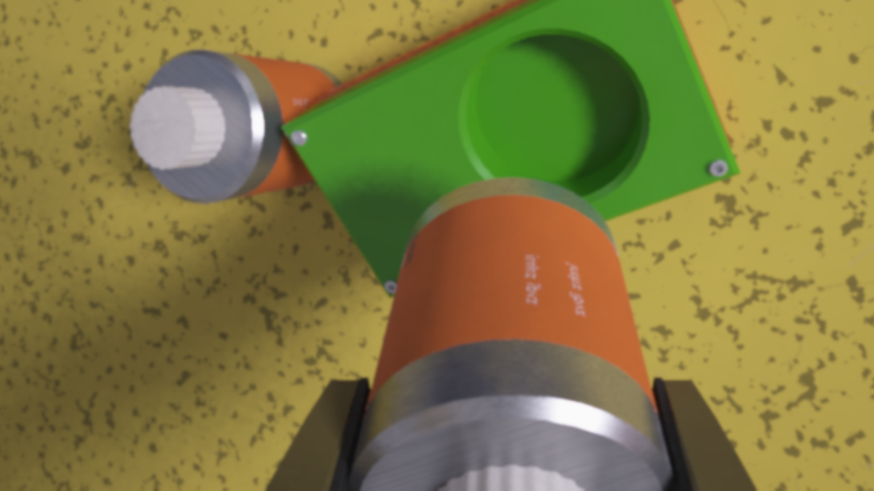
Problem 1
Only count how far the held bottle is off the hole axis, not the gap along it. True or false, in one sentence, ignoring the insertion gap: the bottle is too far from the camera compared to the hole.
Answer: True, it is too far from the camera.
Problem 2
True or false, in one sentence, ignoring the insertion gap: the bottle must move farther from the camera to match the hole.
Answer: False, it must not move farther from the camera.
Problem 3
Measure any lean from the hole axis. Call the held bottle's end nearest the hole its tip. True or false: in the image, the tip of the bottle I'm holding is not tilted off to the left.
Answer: False
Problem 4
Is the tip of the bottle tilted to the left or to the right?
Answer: The tip is tilted to the left.
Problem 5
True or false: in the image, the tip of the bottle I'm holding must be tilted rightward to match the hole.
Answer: True
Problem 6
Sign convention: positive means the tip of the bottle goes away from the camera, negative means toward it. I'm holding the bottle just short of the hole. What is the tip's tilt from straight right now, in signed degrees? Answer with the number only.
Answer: -6.6
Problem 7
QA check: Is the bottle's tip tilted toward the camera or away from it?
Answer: The tip is tilted 6.6° toward the camera.
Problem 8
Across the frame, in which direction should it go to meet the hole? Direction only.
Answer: right
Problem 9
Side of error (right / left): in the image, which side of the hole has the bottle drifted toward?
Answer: Left
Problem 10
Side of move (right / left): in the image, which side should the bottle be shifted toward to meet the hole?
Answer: Right
